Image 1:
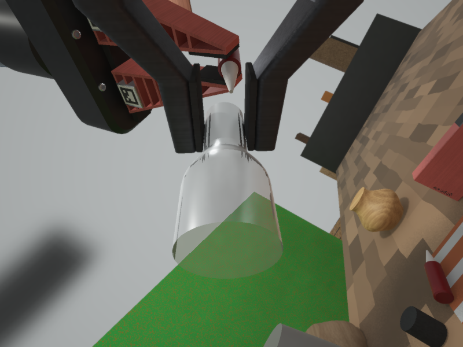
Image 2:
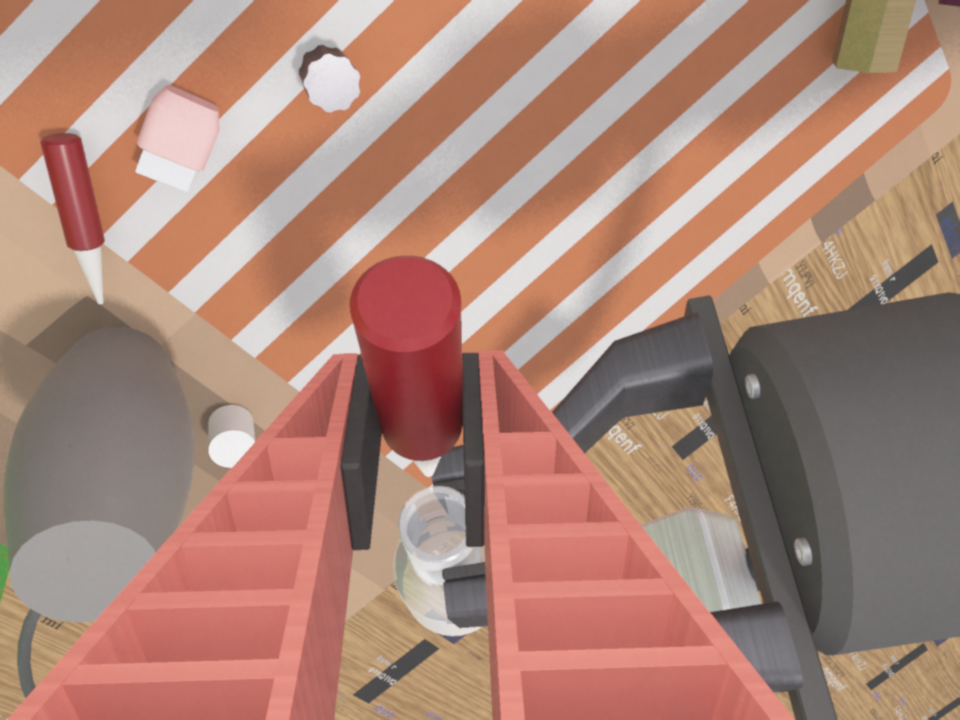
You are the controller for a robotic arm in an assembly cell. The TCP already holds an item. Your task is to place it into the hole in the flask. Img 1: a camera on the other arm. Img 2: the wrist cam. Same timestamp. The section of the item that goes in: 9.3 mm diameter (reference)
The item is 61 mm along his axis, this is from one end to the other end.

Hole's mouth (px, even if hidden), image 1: (224, 118)
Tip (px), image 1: (231, 91)
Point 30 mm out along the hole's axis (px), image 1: (223, 85)
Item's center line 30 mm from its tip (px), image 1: (229, 63)
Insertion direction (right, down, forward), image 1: [0.03, 0.70, -0.72]
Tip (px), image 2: (428, 471)
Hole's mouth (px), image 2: (436, 523)
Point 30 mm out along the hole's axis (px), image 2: (423, 477)
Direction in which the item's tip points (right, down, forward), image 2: [-0.01, 0.44, 0.90]
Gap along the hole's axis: 22.2 mm
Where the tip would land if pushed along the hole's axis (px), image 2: (437, 505)
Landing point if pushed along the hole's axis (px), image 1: (232, 117)

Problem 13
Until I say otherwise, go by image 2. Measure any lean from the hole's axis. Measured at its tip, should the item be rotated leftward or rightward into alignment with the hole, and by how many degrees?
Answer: Rightward, 2°

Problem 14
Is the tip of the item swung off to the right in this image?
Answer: No.

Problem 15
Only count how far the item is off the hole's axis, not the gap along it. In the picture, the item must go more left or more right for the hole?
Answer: More left

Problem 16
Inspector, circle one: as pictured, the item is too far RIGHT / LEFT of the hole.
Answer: Right

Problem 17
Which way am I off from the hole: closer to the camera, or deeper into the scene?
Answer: Deeper into the scene.
